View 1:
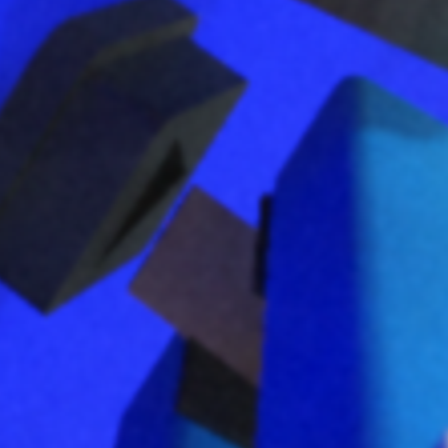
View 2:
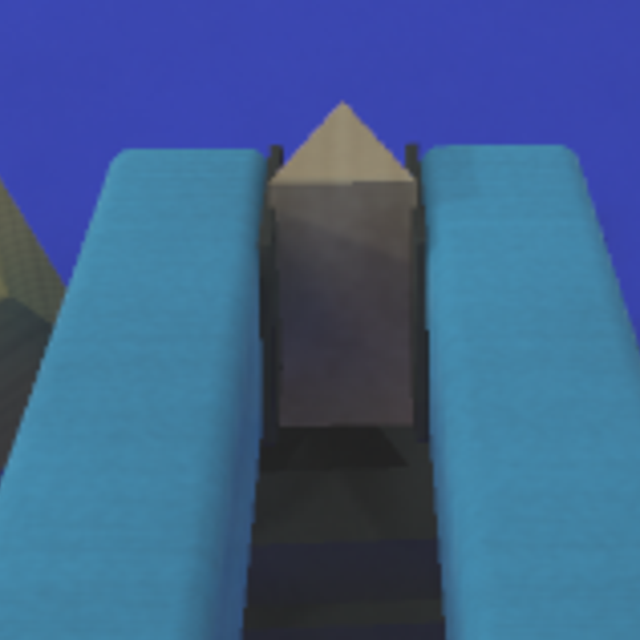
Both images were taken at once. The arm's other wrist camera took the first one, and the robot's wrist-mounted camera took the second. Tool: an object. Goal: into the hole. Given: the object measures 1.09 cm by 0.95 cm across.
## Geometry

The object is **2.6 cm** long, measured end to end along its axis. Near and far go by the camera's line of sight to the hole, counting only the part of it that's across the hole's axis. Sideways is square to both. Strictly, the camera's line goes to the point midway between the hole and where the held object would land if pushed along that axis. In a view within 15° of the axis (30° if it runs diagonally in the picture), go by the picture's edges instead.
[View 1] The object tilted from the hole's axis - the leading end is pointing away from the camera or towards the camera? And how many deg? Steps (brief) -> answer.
If it were straight, the object would be seen about 80° from end-on
It's seen about 80° from end-on
Its tail end leans 80 - 80 = 0°
=> 0°

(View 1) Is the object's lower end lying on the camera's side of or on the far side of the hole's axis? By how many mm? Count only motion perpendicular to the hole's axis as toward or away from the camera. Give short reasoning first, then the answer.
View 1: leading end at (171, 227), hole at (153, 193)
View 2: leading end at (347, 397), hole at (325, 430)
Let g be the gap along the axis, d the offset away from view 1's camera, and s the offset downward in view 1
s ≈ 1.3 mm
In view 1 it looks 2.9 mm out along the axis: 0.98 g + 0.19 d = 2.9
In view 2 it looks 2.5 mm out along the axis: 0.66 g + 0.69 d - 0.3 s = 2.5
Solving: g = 2.6 mm, d = 1.7 mm
=> Far side, 1.7 mm
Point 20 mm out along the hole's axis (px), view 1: (352, 342)
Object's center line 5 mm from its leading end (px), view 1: (220, 263)
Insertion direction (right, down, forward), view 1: [-0.81, -0.54, 0.25]
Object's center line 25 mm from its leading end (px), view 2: (342, 160)
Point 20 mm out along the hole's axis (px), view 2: (320, 247)
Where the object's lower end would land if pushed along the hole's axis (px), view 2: (348, 419)
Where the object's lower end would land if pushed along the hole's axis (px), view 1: (147, 208)

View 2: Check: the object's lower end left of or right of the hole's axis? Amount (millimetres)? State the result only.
Right, 1.9 mm
